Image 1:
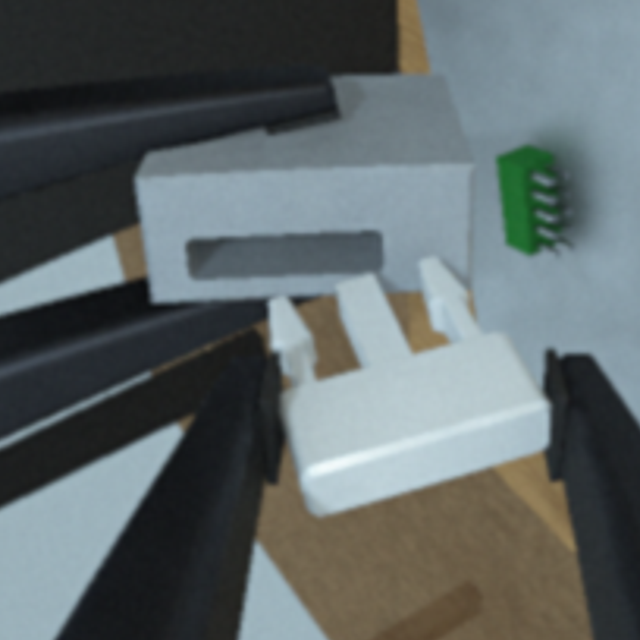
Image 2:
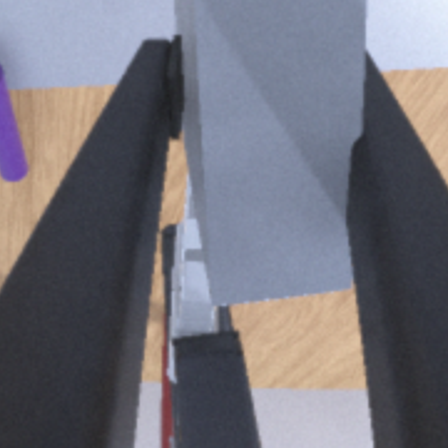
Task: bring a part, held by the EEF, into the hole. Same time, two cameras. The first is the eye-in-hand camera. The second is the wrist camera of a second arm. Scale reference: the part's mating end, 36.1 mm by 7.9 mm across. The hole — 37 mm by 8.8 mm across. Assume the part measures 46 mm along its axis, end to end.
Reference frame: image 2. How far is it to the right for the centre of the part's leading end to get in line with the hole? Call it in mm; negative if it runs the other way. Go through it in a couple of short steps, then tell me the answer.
Leading end at x=204, y=206, hole at x=242, y=222
Gap along the axis ≈ 4.0 mm
Pushed straight in, it lands at x=203, y=191
Its miss has a component of 37.1 px to the left
Scale that way ≈ 4.63 px/mm
Offset = 37.1 / 4.63 = 8.0 mm
Answer: 8.0

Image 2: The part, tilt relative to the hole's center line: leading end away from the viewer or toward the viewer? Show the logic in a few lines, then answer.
Leading end at x=204, y=206
30 mm back along its center line: x=195, y=286
If it were straight, that would be at x=210, y=305
The difference has a component of 16.6 px away from the viewer
At about 2.6 px/mm, that's 16.6 / 2.6 = 6.4 mm
Its rear end leans asin(6.4 / 30) = 12° that way, so its leading end points toward the viewer
Answer: Toward

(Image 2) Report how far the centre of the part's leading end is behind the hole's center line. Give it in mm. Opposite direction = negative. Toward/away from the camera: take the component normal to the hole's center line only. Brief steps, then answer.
Image 2: leading end at x=204, y=206, hole at x=242, y=222
Image 1: leading end at x=356, y=294, hole at x=284, y=255
Let g be the gap along the axis, d the offset away from image 2's camera, and s the offset to the right in image 2
s ≈ -8.0 mm
In image 2 it looks -3.9 mm out along the axis: 0.81 g - 0.59 d - 0.02 s = -3.9
In image 1 it looks 14.0 mm across the axis (right is positive): 0.97 d - 0.25 s = 14.0
Solving: g = 4.0 mm, d = 12.4 mm
Answer: 12.4

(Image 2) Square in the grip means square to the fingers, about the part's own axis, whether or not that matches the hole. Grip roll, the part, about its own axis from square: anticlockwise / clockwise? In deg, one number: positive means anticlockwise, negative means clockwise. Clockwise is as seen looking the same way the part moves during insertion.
6

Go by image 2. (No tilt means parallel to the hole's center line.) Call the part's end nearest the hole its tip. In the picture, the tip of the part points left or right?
right

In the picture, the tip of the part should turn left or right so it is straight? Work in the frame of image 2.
left

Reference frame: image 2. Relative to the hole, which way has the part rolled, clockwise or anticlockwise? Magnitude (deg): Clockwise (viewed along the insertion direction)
Anticlockwise, 7 deg
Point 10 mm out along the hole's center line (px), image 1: x=282, y=280
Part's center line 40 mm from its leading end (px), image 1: x=420, y=436
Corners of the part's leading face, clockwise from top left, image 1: x=268, y=300, x=437, y=255, x=440, y=289, x=276, y=334
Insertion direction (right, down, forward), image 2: [-0.02, -0.92, -0.40]
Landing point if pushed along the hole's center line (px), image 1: x=356, y=284

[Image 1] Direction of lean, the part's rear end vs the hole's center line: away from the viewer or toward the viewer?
Away

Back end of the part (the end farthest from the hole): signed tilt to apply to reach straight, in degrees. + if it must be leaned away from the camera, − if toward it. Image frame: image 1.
-5°
